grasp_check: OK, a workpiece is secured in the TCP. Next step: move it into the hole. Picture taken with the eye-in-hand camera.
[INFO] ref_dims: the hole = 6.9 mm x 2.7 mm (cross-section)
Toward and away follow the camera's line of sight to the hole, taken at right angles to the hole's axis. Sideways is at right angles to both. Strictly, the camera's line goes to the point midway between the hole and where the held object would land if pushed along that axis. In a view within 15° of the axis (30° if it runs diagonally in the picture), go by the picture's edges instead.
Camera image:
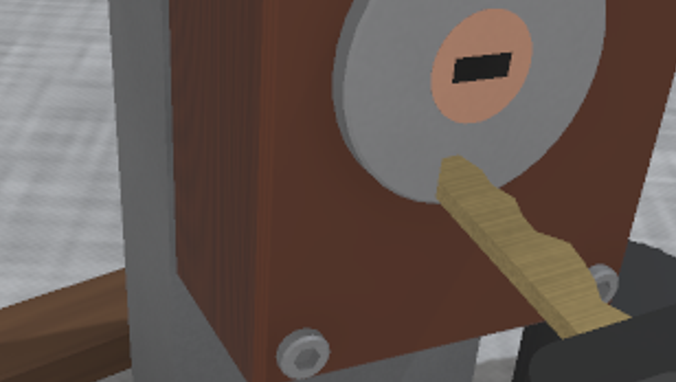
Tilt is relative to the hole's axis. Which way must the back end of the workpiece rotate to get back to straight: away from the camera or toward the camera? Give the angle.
Toward the camera, 4.1°
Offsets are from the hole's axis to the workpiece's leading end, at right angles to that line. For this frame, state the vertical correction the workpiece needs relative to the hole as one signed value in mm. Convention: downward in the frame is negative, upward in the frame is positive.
+9 mm
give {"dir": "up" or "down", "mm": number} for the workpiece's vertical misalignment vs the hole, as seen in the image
{"dir": "down", "mm": 9}
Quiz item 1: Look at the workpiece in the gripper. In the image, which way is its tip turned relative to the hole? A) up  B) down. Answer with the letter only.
A
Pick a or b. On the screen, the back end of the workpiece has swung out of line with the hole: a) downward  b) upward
a
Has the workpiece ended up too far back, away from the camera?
No
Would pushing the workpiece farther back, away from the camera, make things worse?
No
